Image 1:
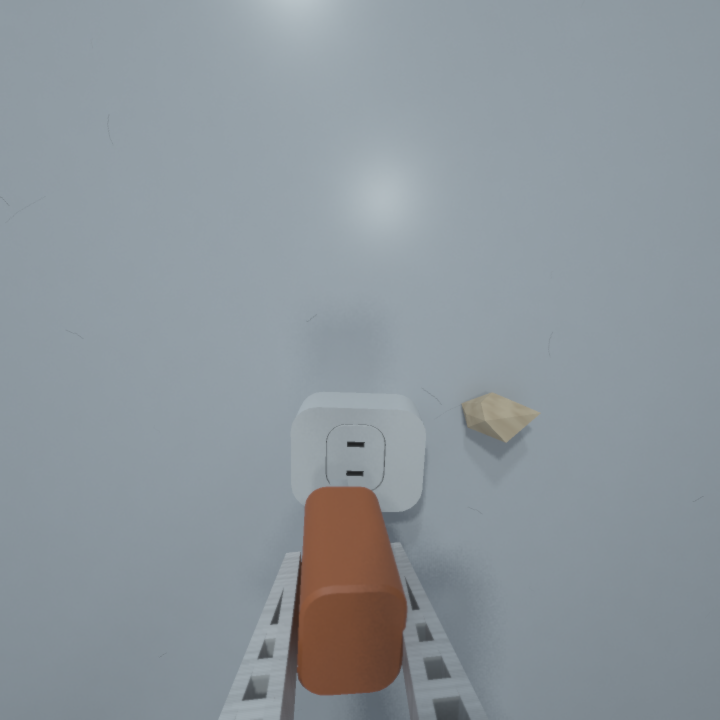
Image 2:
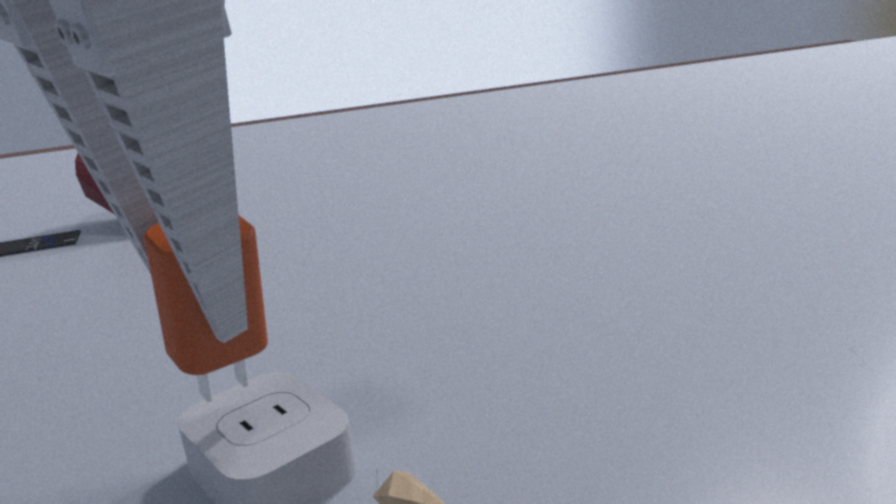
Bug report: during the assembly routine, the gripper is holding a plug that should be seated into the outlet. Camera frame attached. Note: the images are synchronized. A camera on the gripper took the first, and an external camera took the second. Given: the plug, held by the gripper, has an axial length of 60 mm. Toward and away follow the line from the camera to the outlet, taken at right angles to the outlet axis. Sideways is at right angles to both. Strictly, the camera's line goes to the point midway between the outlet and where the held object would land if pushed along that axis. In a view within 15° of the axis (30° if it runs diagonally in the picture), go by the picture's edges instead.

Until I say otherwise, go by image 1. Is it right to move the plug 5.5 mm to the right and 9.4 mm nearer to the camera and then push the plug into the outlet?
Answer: No. Swing the plug's rear end 7.2° to the left, pivoting on its tip. Twist it 2.0° anticlockwise, as seen from its rear end. Then make that move, and slide it straight in.
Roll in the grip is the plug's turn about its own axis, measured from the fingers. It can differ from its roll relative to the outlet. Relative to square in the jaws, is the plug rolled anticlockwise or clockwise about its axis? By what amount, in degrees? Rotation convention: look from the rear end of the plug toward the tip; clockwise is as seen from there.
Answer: Clockwise, 7.0°
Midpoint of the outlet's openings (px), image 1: (355, 459)
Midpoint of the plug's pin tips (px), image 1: (337, 496)
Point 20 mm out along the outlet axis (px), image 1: (353, 485)
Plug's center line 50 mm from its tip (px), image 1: (349, 608)
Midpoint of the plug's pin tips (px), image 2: (224, 390)
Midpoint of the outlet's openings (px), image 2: (263, 417)
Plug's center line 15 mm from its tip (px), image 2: (218, 353)
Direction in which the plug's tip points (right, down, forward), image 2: [-0.02, 0.88, 0.48]
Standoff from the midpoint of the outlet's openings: 12.6 mm
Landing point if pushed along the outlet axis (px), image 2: (231, 421)
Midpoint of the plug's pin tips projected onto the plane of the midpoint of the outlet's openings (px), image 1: (340, 478)
